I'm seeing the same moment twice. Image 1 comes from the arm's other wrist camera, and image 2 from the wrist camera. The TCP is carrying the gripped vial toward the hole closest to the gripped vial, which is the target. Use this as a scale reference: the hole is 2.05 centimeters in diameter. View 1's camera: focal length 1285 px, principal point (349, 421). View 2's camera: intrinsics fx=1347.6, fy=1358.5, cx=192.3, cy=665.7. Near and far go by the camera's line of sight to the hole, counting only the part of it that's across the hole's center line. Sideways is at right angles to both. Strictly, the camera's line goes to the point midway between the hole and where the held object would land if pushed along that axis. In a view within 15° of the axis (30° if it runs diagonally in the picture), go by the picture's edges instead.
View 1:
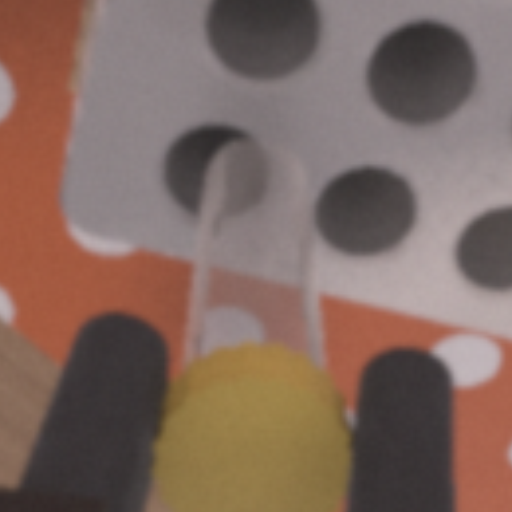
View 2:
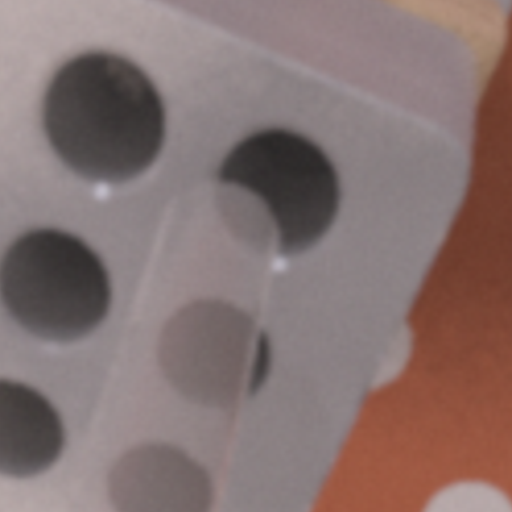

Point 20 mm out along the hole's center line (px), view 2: (256, 242)

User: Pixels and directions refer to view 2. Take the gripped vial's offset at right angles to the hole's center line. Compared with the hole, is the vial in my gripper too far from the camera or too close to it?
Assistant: It's too far from the camera.
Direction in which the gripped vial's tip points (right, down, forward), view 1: [-0.06, -0.49, 0.87]

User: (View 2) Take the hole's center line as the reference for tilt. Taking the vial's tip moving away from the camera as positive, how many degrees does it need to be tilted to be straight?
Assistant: 9°

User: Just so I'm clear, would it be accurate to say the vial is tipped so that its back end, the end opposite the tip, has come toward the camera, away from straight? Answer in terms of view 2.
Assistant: No
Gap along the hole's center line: 9 mm
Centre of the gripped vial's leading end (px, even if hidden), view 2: (221, 233)
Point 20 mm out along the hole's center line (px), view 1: (217, 233)
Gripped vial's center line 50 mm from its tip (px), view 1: (255, 296)
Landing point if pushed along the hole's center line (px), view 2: (230, 213)

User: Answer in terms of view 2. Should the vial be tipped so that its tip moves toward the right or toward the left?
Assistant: Its tip should move toward the right.
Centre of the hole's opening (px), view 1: (217, 177)

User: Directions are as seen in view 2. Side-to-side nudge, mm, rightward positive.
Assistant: 6 mm

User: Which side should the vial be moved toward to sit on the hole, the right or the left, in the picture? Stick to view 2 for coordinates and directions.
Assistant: right
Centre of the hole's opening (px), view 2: (275, 198)
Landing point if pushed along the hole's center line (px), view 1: (254, 161)
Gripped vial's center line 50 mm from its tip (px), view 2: (164, 432)
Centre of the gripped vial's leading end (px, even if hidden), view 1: (256, 186)

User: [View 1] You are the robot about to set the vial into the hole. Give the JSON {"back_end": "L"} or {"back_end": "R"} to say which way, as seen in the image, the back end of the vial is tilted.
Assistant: {"back_end": "L"}

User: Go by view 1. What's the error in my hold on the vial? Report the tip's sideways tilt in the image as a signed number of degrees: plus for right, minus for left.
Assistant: 2°
